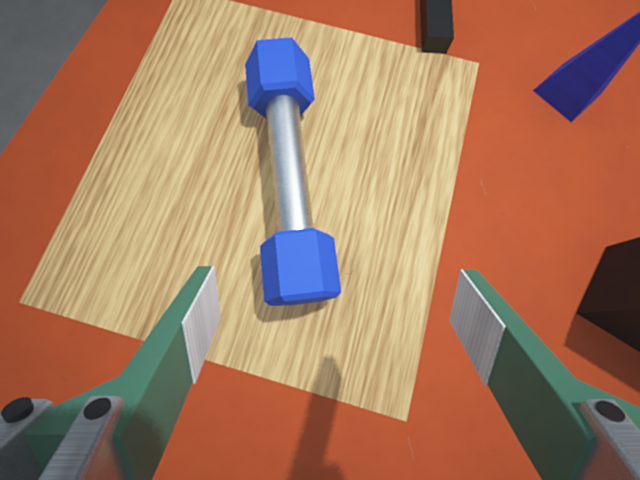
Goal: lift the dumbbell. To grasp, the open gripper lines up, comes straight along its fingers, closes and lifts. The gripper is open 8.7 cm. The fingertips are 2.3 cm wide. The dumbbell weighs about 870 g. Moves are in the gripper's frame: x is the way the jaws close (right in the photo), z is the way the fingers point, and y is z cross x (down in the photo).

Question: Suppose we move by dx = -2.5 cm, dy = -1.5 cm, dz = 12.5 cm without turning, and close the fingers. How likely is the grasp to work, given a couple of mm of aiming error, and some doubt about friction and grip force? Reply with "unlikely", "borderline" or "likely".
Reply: borderline
